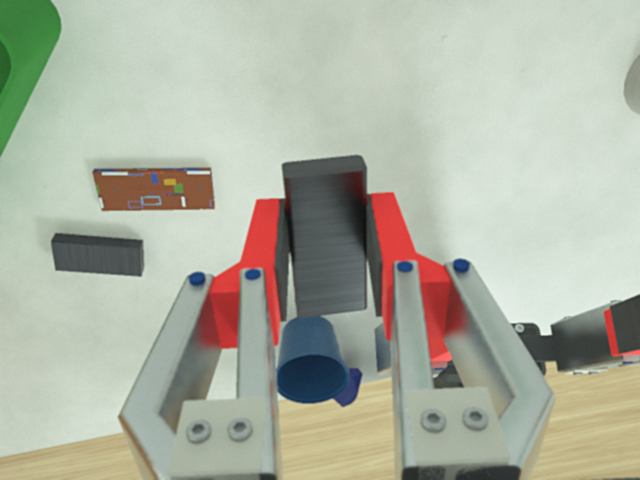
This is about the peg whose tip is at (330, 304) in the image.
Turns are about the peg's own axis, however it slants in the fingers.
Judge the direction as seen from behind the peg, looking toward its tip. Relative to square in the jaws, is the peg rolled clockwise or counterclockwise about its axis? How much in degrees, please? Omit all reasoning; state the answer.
Counterclockwise, 6.4 degrees
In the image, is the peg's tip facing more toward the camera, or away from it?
Away
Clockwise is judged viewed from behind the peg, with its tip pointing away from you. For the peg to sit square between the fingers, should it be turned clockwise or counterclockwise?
Clockwise
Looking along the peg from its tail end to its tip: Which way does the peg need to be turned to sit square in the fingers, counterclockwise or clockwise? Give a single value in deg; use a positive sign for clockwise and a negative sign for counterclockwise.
+6.4
